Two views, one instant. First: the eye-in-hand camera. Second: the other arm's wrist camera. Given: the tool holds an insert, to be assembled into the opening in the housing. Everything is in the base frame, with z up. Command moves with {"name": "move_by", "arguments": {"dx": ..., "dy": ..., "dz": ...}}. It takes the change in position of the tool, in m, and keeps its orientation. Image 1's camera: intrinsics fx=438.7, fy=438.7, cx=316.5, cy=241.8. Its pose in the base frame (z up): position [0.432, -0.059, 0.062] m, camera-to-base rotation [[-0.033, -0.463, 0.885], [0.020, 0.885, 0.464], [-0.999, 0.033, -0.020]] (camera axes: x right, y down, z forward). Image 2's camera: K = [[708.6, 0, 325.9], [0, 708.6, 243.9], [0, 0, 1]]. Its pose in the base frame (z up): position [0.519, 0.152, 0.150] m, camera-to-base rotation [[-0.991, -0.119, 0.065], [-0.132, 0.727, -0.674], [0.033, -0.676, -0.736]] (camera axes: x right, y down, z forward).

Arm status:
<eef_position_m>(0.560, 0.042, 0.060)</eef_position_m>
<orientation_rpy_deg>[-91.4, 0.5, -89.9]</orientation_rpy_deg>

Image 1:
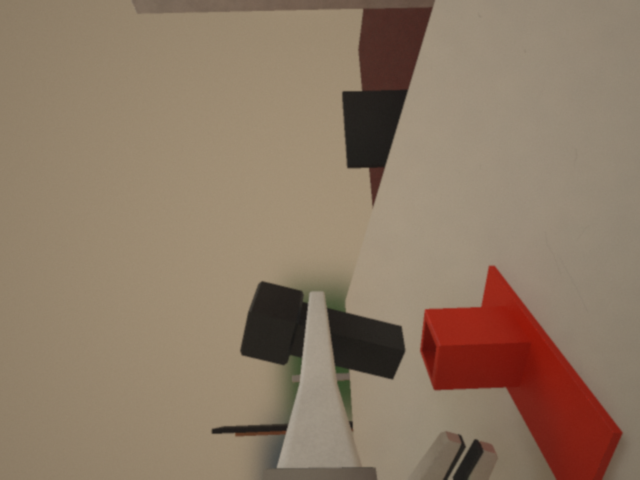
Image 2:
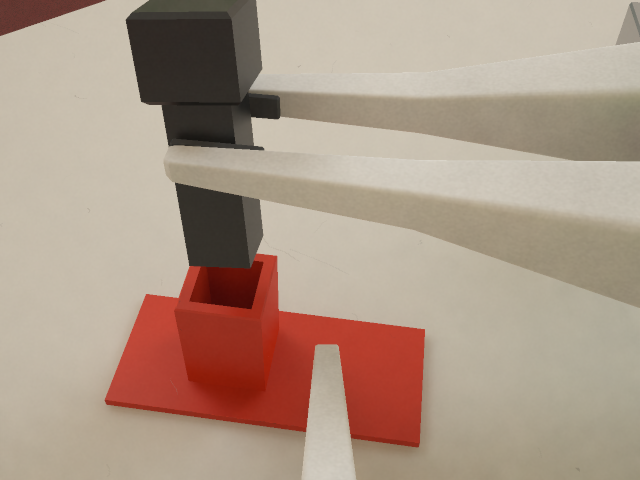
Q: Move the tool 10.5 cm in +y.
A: {"name": "move_by", "arguments": {"dx": 0.000, "dy": 0.105, "dz": 0.000}}

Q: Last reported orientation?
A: [-91.4, 0.5, -89.9]
